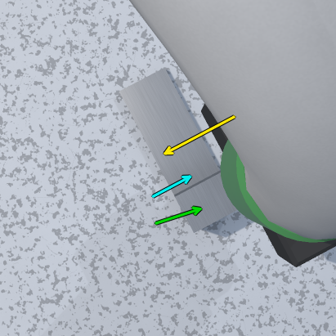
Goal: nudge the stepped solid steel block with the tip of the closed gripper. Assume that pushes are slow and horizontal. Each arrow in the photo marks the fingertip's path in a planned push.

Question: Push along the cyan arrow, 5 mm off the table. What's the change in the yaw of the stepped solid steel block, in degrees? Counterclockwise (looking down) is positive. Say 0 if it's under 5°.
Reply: 0
